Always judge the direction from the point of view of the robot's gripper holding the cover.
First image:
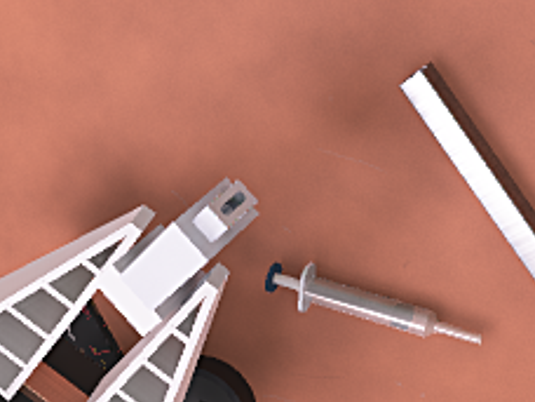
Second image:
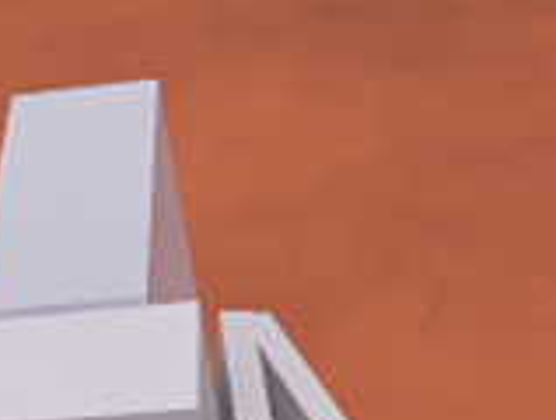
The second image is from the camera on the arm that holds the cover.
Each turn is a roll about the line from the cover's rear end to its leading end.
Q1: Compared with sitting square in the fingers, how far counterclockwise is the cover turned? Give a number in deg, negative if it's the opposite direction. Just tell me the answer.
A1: +10

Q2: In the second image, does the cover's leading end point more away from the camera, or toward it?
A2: Away

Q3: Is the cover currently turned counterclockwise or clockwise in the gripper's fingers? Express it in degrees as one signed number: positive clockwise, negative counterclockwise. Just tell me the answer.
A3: -10
